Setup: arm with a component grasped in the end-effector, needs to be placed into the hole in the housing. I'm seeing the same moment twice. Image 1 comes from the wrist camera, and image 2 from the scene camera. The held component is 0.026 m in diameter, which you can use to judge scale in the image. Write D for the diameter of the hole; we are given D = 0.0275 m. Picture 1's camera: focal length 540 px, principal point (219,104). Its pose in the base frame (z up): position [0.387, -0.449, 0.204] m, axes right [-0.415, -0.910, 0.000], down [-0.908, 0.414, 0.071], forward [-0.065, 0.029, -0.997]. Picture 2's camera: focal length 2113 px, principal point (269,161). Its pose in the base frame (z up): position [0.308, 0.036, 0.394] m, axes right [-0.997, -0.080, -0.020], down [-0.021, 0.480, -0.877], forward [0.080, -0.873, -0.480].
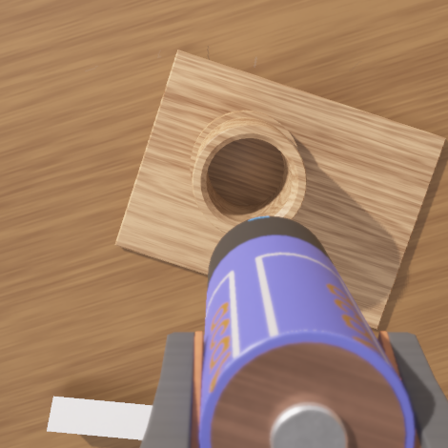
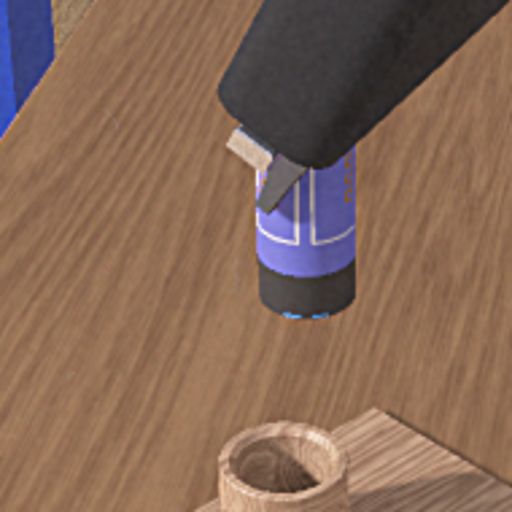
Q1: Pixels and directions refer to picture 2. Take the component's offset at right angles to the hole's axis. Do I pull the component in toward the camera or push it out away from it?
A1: Push it out away from the camera, 2.9 mm.
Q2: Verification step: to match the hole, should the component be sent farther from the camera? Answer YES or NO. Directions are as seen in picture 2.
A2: YES
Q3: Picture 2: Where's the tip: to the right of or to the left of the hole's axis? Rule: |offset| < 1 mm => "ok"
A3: Right
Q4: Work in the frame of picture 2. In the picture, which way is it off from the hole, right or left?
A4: right
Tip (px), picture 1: (269,275)
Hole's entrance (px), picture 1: (249,182)
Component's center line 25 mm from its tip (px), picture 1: (283,333)
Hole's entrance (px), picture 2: (283,459)
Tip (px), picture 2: (307,293)
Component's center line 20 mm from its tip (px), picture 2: (306,229)
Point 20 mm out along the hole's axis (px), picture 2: (282,400)
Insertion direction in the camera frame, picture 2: [0.02, 0.88, 0.48]
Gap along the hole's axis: 56.5 mm
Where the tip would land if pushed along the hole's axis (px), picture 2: (309,465)
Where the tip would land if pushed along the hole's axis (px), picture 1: (252,206)
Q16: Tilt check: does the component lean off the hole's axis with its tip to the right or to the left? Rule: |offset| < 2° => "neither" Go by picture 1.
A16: neither
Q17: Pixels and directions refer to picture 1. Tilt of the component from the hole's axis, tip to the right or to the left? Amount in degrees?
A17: 0.0°
